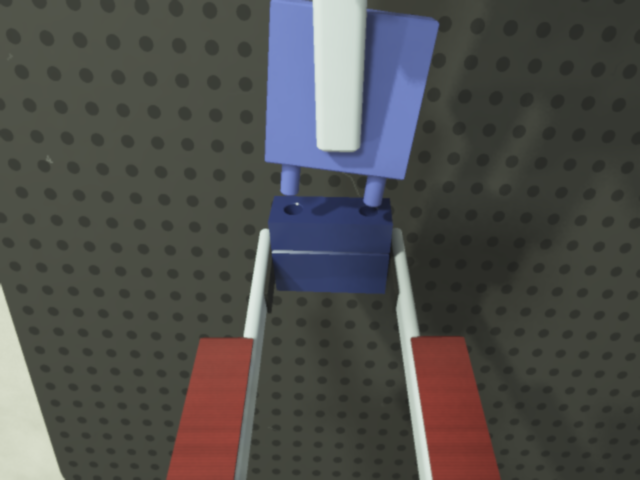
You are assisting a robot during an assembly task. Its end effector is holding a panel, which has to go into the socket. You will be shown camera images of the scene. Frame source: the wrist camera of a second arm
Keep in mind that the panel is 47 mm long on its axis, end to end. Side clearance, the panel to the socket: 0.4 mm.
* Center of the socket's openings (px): (330, 209)
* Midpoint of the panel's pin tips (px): (330, 198)
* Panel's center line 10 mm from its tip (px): (335, 164)
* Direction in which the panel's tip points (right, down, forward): [-0.11, 0.83, 0.55]
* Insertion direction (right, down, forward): [0.01, 0.75, 0.66]
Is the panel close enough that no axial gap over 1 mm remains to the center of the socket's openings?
No
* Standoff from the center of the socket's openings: 10 mm
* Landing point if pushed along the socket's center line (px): (330, 226)
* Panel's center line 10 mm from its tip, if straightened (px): (330, 167)
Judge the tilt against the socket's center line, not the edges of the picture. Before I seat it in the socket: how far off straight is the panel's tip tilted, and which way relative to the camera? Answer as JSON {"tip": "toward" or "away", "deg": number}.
{"tip": "toward", "deg": 8}
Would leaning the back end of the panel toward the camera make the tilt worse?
No
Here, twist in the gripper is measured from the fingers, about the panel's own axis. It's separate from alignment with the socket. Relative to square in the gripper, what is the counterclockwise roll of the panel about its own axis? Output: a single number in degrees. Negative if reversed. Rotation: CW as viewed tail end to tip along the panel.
-1
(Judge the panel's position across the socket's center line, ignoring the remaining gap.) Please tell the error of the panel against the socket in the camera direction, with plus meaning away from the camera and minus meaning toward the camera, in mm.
-8 mm
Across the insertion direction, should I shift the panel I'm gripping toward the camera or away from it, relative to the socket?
I should shift it away from the camera.
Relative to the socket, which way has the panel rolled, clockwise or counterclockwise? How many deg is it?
Clockwise, 2°
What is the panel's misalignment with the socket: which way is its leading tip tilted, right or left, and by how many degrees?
Left, 7 degrees
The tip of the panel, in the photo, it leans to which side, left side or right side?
left
